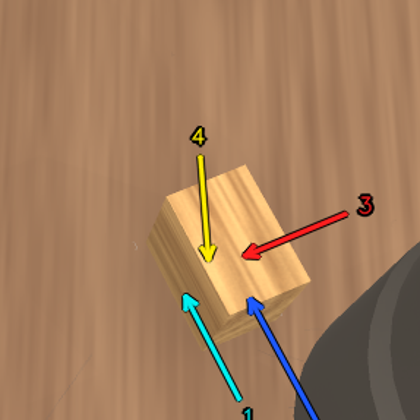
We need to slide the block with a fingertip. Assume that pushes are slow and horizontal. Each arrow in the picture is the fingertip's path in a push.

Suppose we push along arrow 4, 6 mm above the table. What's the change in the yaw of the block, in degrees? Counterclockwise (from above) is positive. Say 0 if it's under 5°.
0
